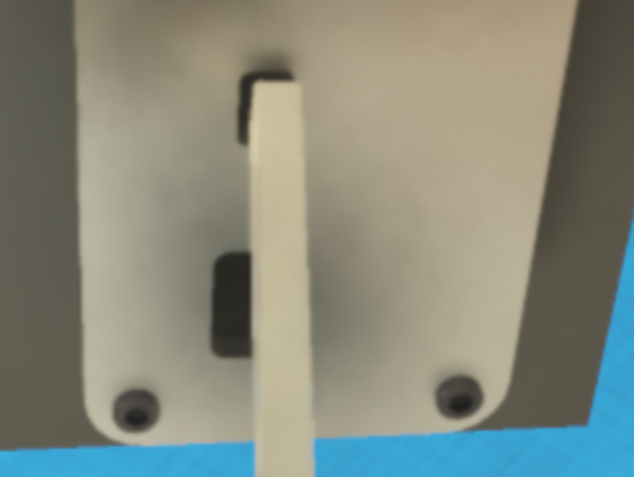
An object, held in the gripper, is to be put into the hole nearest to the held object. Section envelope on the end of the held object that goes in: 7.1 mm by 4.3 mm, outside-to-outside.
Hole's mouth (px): (265, 108)
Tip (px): (275, 105)
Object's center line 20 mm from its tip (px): (279, 283)
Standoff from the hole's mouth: 2 mm
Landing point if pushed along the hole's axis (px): (273, 97)
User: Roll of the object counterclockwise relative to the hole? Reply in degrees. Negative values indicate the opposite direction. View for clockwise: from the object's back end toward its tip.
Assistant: 0
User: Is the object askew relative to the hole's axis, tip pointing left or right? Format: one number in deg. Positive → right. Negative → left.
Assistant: 10
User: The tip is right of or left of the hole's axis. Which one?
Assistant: Right
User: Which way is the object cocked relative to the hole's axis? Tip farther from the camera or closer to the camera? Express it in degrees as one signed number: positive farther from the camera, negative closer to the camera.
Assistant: -20
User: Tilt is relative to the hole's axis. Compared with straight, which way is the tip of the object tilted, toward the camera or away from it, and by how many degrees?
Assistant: Toward the camera, 20°
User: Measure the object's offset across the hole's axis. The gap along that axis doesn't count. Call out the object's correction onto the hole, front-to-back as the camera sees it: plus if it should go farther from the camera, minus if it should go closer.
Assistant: +1 mm
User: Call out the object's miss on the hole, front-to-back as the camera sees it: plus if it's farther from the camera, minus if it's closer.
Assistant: -1 mm
